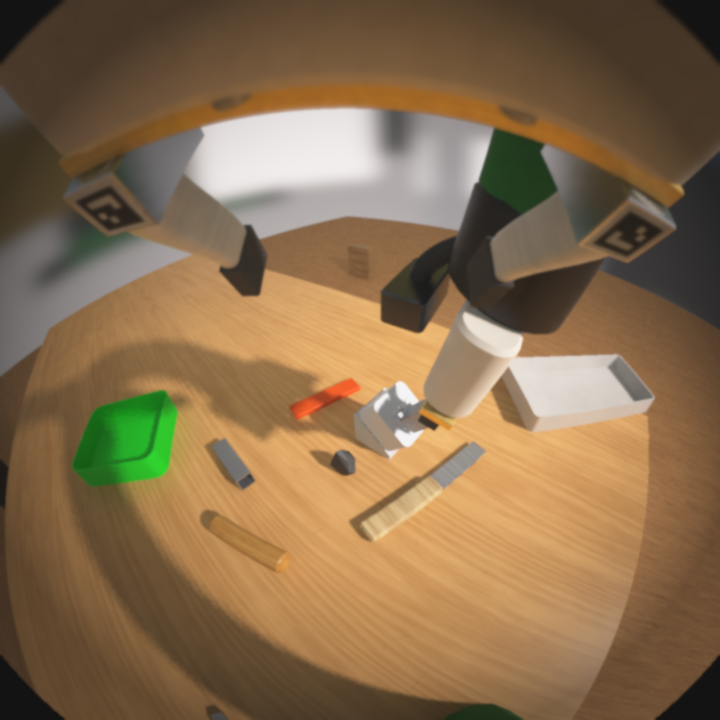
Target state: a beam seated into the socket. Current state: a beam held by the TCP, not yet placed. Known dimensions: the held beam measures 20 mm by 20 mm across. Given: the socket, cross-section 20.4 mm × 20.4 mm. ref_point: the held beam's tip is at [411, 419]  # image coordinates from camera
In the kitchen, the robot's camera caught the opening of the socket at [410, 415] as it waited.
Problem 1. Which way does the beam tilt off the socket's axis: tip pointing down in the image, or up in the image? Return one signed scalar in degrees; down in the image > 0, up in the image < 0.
0
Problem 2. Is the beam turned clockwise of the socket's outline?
No.
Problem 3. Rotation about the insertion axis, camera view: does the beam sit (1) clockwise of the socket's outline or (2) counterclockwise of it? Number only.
2
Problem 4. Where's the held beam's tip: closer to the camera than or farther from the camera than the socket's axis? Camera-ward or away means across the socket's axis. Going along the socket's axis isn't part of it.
closer
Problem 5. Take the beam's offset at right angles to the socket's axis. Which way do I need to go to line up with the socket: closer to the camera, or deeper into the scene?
Deeper into the scene.
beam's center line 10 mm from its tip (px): [417, 417]
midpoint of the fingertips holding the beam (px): [434, 411]
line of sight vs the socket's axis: 39°
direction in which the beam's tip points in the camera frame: [-0.43, 0.40, 0.81]
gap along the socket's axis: 0.0059 m
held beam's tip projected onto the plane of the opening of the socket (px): [408, 421]
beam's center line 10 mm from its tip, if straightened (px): [417, 417]
